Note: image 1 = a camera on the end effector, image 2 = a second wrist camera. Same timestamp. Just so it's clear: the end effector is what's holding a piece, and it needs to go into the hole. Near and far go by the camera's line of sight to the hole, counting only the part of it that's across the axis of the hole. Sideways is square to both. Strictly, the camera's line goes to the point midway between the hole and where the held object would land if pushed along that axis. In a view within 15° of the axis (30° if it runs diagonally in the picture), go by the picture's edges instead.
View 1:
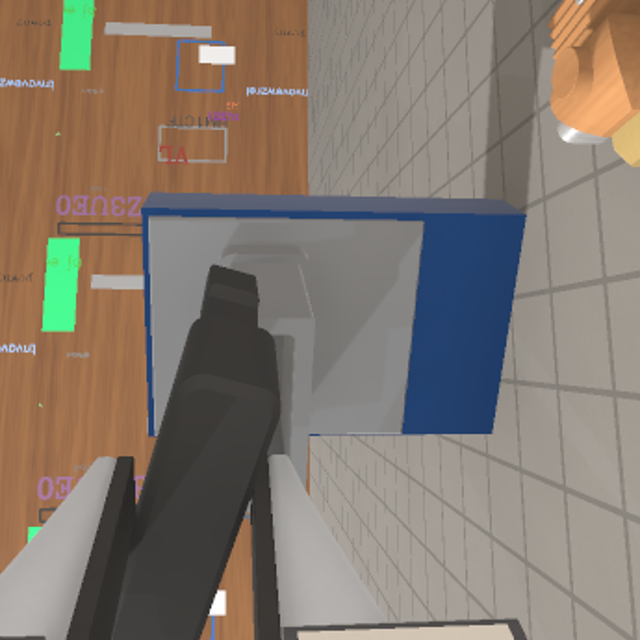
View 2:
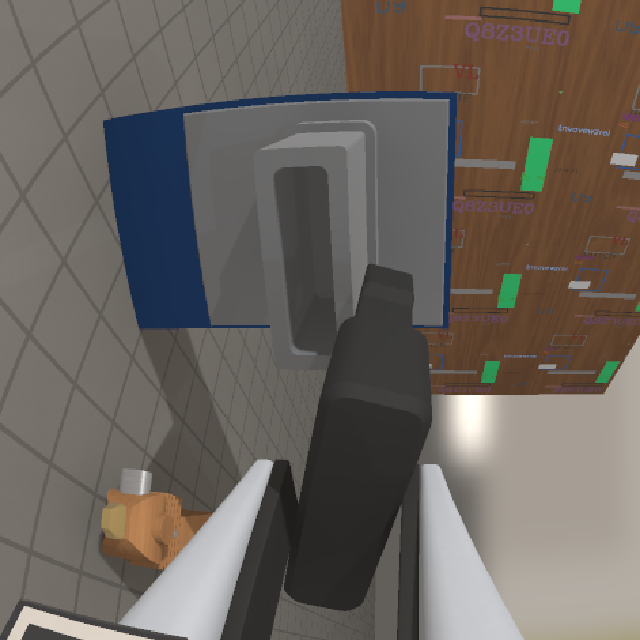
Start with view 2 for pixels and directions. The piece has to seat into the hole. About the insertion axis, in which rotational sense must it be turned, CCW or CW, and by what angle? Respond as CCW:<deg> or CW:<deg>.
CCW:15.6
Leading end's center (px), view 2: (369, 344)
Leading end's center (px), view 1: (209, 347)
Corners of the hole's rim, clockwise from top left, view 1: (244, 334), (296, 334), (289, 498), (241, 499)
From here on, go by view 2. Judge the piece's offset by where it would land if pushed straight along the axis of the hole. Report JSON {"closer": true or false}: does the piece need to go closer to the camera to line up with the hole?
{"closer": true}
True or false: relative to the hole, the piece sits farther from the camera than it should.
True
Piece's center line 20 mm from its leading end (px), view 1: (201, 414)
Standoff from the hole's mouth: 0 mm
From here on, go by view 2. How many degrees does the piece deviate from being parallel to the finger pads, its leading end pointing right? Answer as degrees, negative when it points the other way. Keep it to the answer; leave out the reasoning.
-0.8
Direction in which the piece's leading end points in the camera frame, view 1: [-0.06, -0.30, 0.95]
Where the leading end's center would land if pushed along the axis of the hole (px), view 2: (369, 343)
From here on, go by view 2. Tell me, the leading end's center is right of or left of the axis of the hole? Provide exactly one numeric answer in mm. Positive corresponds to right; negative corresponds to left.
15
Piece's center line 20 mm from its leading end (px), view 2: (359, 410)
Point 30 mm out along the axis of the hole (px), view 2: (257, 355)
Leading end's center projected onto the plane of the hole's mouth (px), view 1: (209, 347)
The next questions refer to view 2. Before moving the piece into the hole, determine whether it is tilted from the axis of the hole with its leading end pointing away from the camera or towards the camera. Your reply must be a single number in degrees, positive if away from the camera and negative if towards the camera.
0.2
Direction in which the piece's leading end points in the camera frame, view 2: [-0.03, -0.50, 0.87]
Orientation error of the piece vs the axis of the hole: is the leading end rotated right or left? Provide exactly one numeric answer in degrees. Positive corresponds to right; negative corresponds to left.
-0.5
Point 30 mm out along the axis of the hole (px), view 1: (276, 549)
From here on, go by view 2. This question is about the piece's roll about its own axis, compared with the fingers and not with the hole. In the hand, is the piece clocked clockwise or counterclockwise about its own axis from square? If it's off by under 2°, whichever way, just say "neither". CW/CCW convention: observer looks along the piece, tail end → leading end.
Clockwise
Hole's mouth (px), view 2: (306, 267)
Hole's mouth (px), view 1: (267, 420)
